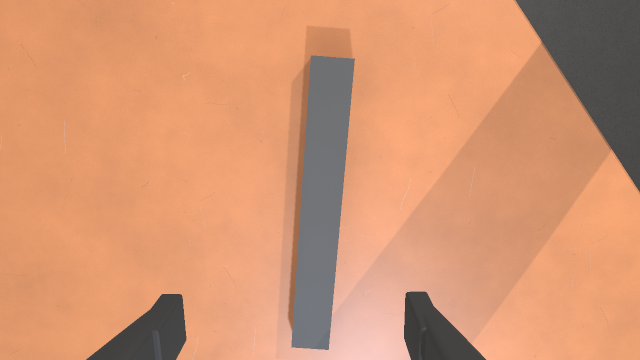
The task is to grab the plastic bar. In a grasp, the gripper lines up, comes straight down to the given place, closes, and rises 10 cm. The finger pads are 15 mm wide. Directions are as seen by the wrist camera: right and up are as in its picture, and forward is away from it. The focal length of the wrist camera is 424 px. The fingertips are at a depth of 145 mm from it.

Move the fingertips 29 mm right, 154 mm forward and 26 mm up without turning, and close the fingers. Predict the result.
It's held firmly, and lifts cleanly.

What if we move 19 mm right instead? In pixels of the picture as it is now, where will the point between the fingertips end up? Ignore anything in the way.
[349, 316]

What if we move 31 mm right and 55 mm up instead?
[384, 155]
